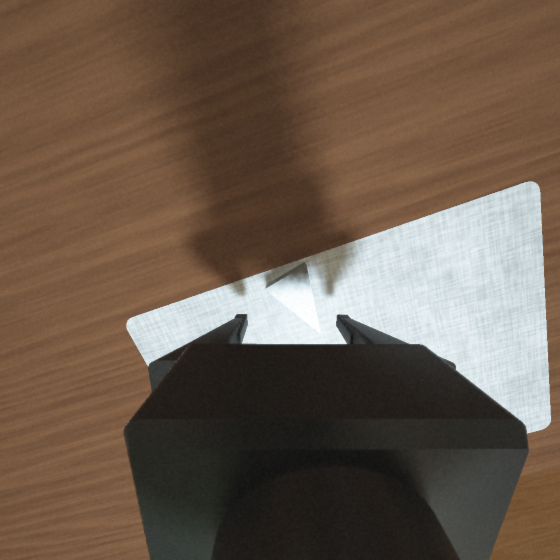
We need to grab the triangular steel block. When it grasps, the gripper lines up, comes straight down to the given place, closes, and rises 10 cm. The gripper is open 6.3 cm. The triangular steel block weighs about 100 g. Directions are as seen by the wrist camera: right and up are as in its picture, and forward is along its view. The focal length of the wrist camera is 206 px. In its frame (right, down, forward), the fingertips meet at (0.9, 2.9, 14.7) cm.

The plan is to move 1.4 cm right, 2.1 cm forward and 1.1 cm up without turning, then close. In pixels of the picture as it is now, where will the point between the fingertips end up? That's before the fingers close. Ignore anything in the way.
(308, 302)

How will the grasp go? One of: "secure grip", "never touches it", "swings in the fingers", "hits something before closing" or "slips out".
secure grip
